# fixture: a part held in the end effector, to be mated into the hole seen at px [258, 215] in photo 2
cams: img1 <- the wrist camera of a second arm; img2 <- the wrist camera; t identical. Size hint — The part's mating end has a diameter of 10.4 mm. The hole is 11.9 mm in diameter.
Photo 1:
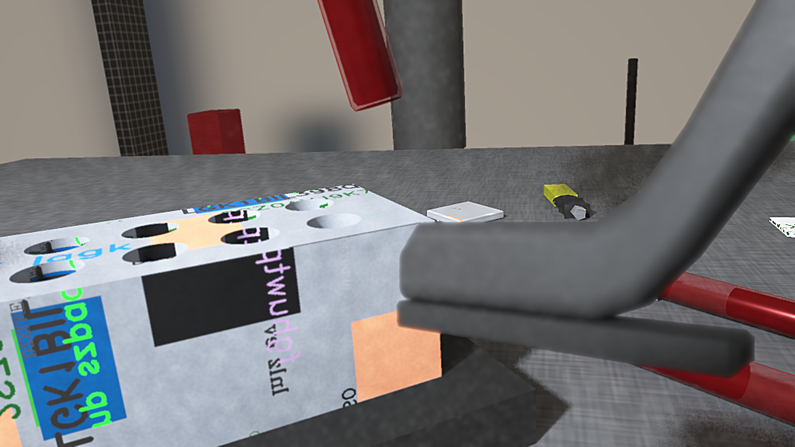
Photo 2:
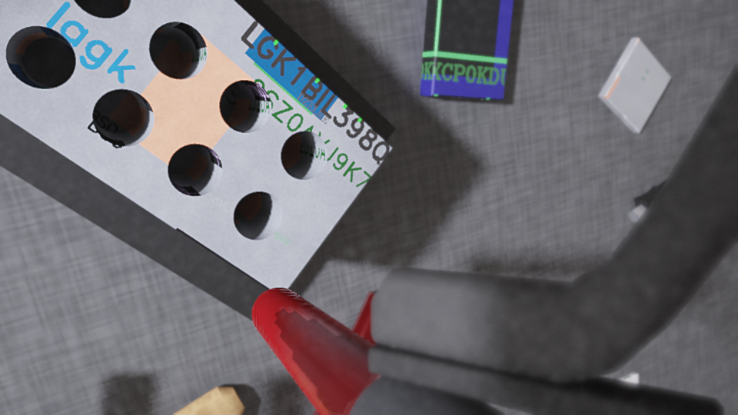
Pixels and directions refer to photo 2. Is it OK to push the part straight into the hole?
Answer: No. Tilt the part's tail end 6° right and 12° down in the image, pivoting on its leading end. Move the part 3 mm right and 14 mm up in the image. Then push it straight in.

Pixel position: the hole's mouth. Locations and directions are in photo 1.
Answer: (333, 220)

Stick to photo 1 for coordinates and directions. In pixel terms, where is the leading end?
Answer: (378, 103)

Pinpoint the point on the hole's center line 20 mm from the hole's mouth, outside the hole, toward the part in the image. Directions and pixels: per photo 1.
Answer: (325, 128)

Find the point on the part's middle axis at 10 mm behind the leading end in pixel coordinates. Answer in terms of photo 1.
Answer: (362, 51)

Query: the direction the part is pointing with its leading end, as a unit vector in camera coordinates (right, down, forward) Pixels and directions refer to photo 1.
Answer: [0.29, 0.92, 0.27]

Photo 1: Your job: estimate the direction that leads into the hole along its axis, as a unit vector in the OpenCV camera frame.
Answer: [0.06, 0.96, 0.27]

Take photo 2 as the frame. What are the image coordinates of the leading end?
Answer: (277, 312)

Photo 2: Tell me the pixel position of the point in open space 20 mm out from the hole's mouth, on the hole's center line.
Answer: (283, 236)

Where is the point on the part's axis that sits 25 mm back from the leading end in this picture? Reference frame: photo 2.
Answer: (305, 339)

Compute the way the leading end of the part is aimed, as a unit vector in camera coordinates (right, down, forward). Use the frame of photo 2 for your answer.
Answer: [-0.33, 0.00, 0.94]

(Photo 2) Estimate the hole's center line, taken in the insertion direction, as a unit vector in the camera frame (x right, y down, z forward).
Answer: [-0.43, -0.20, 0.88]

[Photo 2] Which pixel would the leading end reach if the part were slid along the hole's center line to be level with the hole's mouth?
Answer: (246, 275)

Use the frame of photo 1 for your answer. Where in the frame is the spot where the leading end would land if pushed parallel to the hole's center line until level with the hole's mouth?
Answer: (387, 229)
